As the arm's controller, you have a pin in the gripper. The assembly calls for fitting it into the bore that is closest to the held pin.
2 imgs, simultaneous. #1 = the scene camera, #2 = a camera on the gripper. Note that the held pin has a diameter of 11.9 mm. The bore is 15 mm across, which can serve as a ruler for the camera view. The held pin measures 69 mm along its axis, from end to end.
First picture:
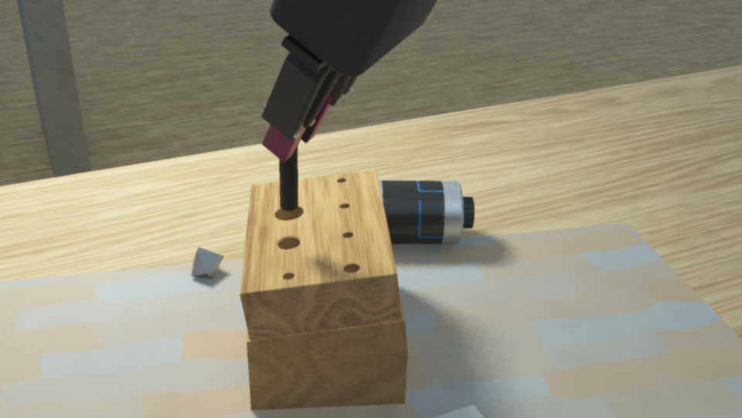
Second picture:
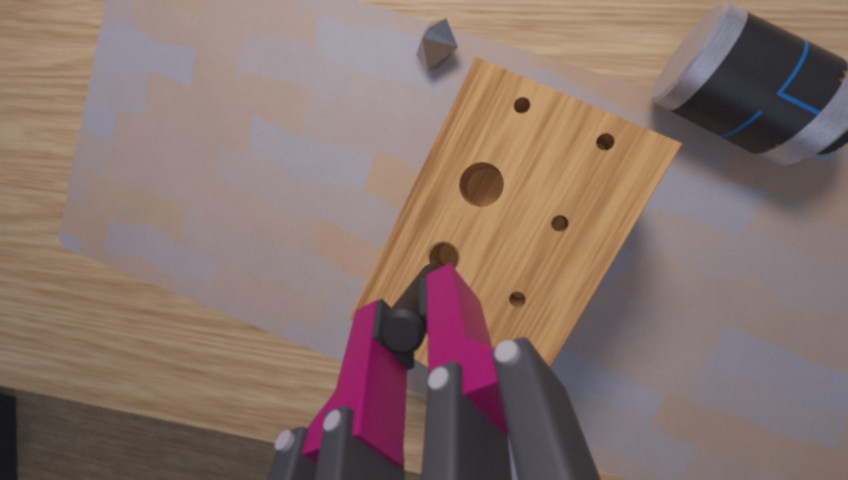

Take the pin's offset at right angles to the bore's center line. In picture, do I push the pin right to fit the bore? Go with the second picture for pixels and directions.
No
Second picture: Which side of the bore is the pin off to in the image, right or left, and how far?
Right, 2.2 mm
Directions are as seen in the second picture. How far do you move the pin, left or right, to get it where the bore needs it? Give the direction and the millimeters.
2.2 mm left
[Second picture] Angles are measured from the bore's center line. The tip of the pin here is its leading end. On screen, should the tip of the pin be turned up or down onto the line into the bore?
down
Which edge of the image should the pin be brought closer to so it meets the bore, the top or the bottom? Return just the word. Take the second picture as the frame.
top
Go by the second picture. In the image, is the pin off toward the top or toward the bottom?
Bottom
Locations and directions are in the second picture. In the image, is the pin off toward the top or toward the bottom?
Bottom
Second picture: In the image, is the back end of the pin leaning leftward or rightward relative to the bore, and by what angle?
Rightward, 7°
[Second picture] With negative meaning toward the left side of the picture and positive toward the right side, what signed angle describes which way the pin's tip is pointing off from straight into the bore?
-7°
